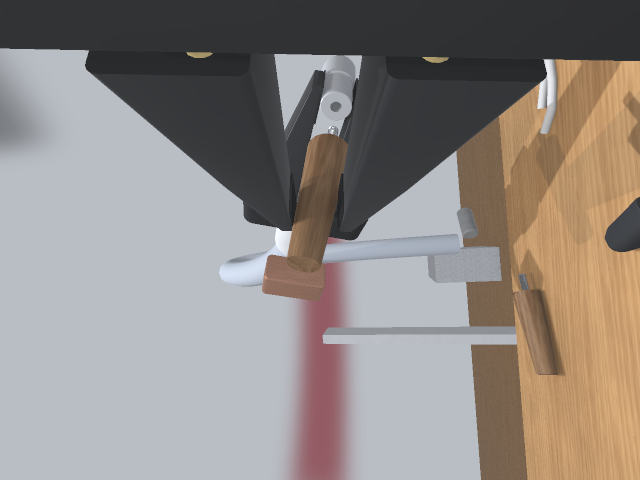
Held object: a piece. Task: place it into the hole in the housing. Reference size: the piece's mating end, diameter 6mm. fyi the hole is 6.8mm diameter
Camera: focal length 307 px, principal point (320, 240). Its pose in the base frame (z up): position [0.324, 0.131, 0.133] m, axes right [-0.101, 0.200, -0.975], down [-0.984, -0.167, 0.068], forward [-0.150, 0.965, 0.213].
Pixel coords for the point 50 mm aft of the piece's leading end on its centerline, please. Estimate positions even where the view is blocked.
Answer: (318, 198)

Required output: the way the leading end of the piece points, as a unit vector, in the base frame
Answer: [0.73, 0.67, -0.11]

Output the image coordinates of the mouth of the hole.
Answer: (335, 106)

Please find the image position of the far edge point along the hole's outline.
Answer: (335, 112)

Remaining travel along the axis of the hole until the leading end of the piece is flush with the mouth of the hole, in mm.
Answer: 16.4 mm

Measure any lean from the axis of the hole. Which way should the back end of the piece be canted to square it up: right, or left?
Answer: It should be canted right.

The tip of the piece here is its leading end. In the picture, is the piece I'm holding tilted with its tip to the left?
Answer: No

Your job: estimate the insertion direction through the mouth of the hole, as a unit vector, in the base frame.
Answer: [0.74, 0.67, -0.02]

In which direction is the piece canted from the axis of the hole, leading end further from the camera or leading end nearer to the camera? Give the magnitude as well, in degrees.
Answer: nearer, 1°

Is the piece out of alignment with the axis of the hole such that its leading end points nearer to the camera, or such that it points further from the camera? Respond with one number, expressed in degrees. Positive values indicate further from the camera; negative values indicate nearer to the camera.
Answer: -1

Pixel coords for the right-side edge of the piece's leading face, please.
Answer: (338, 130)

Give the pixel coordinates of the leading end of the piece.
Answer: (333, 130)

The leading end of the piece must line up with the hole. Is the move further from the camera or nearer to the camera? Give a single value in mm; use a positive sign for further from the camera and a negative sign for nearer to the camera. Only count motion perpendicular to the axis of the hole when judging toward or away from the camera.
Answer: -3.5

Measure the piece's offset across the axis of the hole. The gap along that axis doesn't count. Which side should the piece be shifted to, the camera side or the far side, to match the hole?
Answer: The camera side, 3.5 mm.

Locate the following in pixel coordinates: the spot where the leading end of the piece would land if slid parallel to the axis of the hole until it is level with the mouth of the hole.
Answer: (335, 112)

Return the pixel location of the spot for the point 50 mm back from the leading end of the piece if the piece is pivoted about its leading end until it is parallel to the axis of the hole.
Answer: (327, 198)

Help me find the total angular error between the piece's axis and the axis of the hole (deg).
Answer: 5°
